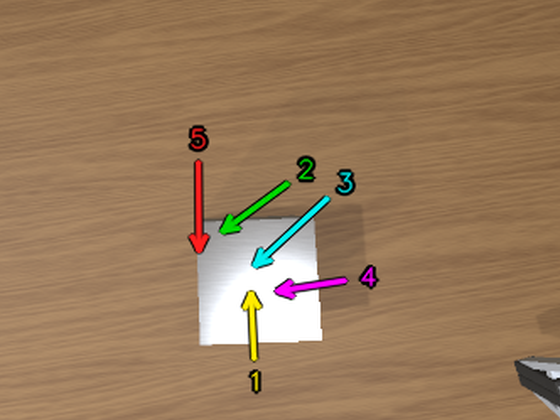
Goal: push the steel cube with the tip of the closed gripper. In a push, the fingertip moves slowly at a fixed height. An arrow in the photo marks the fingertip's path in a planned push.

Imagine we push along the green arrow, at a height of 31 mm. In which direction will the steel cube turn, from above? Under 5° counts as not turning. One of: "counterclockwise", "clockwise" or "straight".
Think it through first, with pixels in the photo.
The push goes from (287, 183) to (223, 230).
In the photo, it goes mostly left.
The center of mass is at (252, 272).
The push's line passes above the center of mass.
Pushing left, above the center of mass, turns it counterclockwise.
Answer: counterclockwise
